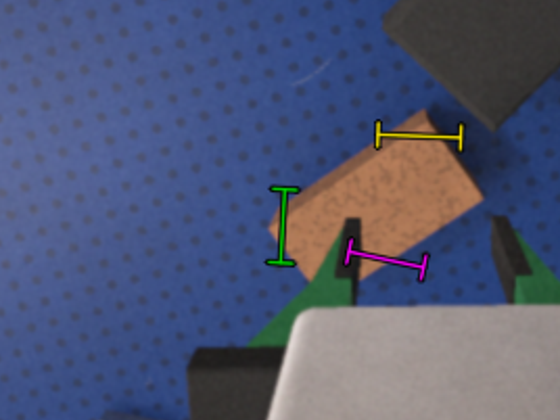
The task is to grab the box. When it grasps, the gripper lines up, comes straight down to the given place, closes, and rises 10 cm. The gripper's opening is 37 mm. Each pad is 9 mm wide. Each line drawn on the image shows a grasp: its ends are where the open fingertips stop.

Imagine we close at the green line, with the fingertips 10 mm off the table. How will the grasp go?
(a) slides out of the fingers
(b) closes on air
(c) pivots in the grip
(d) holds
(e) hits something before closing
a
